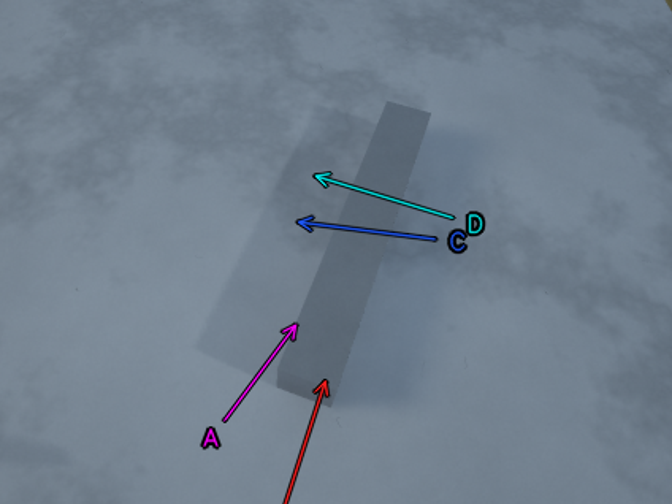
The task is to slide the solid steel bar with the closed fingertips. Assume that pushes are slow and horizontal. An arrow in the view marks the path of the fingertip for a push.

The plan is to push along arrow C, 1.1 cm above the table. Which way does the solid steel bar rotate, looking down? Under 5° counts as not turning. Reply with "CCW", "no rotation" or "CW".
CCW
